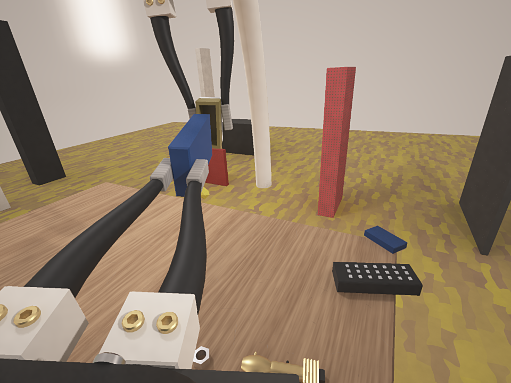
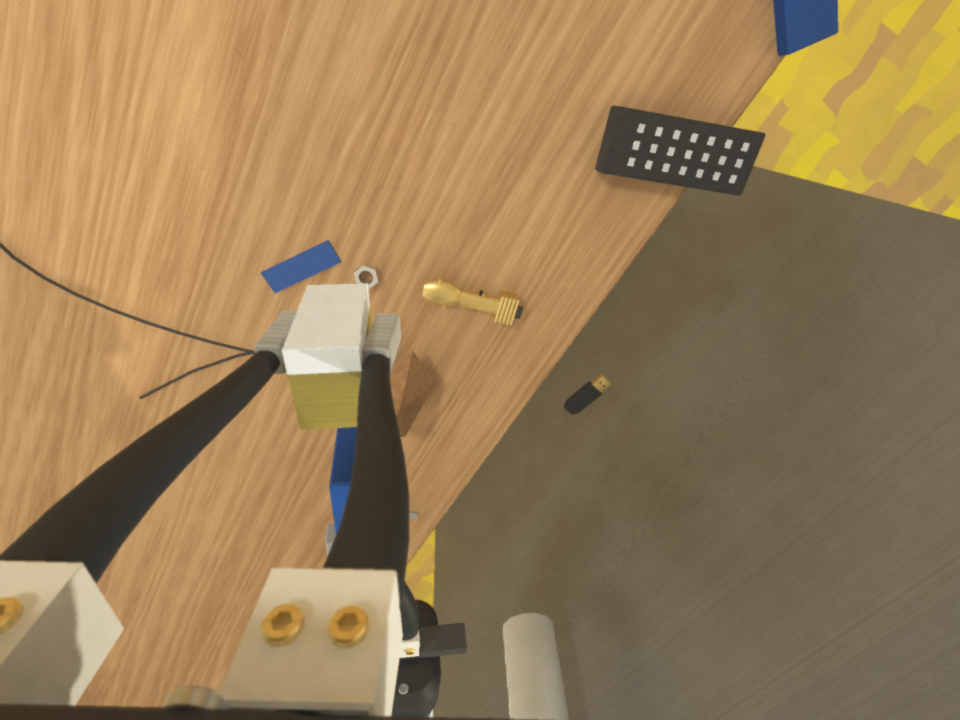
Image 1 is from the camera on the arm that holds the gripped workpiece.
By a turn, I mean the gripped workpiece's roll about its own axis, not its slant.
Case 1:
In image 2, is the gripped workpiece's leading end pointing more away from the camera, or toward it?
toward

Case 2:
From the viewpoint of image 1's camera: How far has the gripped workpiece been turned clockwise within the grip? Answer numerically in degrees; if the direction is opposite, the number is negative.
0
